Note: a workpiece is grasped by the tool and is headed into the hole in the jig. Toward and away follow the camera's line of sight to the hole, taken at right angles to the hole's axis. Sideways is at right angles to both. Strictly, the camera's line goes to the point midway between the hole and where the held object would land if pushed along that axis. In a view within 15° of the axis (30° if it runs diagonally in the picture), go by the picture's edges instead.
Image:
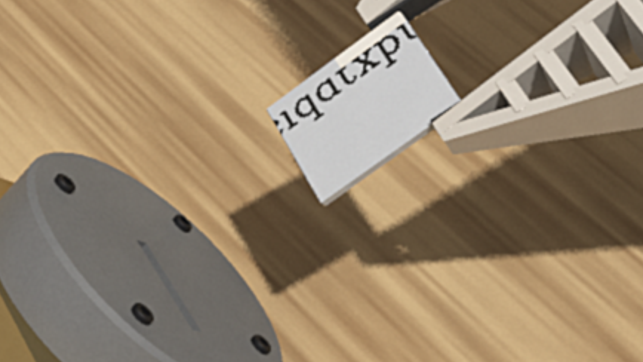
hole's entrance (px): x=168, y=285
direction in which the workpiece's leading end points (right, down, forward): [-0.77, 0.57, 0.29]
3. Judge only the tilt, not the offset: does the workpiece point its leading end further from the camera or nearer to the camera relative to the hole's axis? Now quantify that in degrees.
4° nearer
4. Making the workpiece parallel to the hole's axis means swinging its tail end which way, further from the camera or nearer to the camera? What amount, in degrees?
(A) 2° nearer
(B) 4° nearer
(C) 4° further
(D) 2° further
B
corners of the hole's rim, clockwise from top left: x=136, y=239, x=146, y=242, x=201, y=332, x=192, y=329
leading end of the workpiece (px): x=295, y=157
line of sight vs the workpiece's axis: 80°
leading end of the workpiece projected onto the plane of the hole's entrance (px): x=170, y=286
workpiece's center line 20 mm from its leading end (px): x=379, y=95
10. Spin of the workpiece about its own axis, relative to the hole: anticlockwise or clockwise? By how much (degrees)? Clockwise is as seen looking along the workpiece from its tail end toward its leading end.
3° anticlockwise
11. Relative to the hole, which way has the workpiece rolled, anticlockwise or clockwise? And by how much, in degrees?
3° anticlockwise
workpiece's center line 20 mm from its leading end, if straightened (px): x=366, y=82
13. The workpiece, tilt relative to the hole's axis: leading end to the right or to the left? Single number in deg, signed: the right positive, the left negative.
-10
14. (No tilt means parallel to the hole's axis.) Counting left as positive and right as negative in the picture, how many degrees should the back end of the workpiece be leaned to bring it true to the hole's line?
10°
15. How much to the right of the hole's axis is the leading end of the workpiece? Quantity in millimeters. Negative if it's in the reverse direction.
0
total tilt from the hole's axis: 11°
